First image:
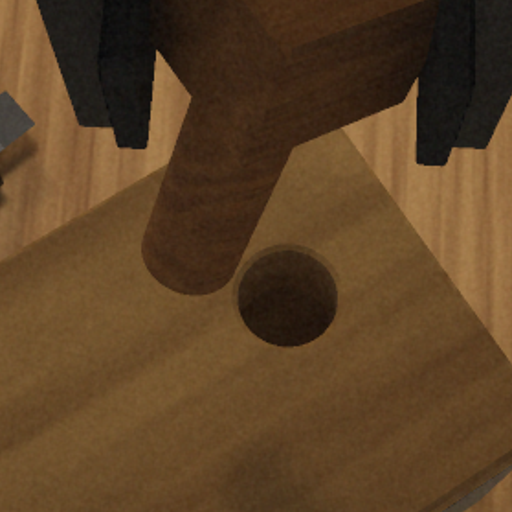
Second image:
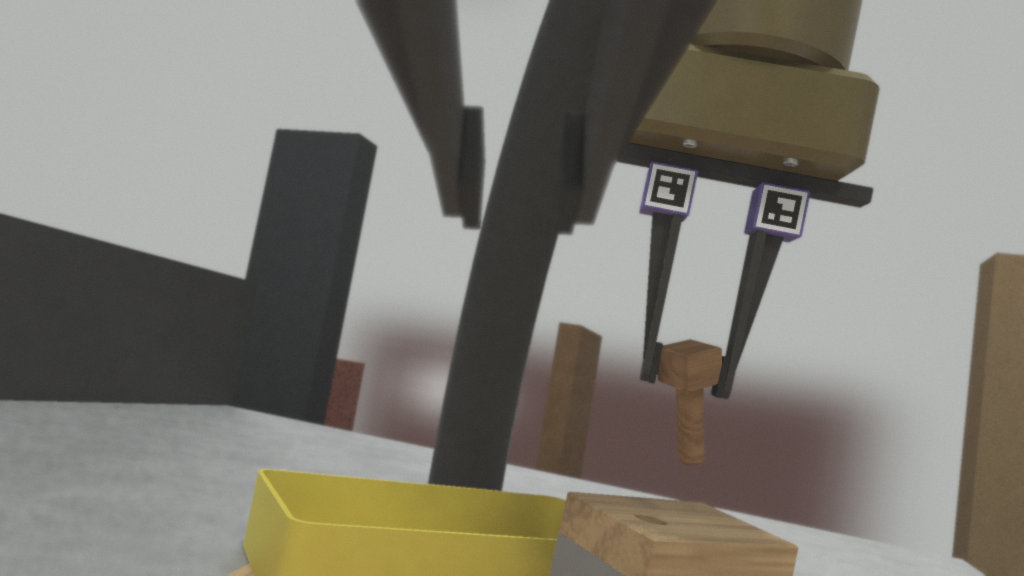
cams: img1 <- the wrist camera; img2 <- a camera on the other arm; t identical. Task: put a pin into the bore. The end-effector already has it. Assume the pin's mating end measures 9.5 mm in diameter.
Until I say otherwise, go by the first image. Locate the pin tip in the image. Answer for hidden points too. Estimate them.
[186, 262]
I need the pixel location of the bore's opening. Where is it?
[287, 296]
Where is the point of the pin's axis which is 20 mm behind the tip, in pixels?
[235, 140]
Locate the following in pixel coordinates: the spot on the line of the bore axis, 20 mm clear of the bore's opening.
[293, 237]
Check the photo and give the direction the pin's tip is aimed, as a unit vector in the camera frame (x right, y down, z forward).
[-0.27, 0.52, 0.81]
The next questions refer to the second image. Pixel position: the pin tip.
[690, 462]
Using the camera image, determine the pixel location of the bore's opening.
[650, 518]
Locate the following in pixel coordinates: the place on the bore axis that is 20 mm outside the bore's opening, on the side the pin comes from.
[662, 464]
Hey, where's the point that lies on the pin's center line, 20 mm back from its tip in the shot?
[689, 410]
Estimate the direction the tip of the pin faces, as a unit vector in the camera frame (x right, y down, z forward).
[0.06, 0.98, 0.19]
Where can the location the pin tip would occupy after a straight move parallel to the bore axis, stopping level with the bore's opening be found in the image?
[678, 522]
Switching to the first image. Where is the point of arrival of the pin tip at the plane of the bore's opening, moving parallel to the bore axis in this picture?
[195, 326]
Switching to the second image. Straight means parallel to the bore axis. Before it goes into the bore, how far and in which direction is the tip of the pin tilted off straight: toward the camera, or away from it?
16° away from the camera
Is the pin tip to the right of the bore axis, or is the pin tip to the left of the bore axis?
Right
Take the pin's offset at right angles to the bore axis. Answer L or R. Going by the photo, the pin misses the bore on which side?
R
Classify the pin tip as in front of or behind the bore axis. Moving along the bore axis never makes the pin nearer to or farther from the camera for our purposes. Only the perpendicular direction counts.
Behind
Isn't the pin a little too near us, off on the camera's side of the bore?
No
